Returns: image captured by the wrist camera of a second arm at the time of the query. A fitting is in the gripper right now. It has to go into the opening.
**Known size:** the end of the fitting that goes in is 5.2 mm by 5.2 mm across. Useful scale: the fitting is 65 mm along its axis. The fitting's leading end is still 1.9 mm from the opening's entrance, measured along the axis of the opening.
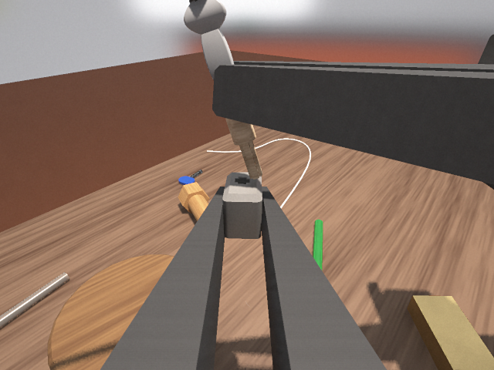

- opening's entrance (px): [242, 180]
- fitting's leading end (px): [256, 176]
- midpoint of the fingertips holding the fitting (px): [215, 87]
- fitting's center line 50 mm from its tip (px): [215, 47]
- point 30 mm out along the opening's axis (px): [242, 107]
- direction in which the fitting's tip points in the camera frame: [0.29, 0.86, 0.42]
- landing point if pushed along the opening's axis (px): [256, 180]
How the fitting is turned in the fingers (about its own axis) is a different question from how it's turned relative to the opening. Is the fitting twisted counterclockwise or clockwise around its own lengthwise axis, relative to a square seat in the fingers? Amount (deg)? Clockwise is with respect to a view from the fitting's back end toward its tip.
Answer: Hard to tell from this view: probably between 13 degrees clockwise and 23 degrees counterclockwise. A closer look or another angle would help.
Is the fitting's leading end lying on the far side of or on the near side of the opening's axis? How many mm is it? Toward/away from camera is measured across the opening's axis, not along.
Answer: far side, 0.2 mm
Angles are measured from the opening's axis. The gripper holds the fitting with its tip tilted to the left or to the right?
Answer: The tip is tilted to the right.
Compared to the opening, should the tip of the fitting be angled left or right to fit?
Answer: Left.
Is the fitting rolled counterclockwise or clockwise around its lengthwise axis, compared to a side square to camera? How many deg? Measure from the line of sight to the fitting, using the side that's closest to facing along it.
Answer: Can't tell exactly from this view: probably between 38 degrees clockwise and 1 degree clockwise. I'd look again from closer, or from another side.
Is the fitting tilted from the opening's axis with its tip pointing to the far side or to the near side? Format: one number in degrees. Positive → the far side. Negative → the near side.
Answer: -1
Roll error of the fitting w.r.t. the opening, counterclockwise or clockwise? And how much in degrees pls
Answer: Hard to tell from this view: somewhere between 10 degrees clockwise and 26 degrees counterclockwise. A closer look or another angle would help.
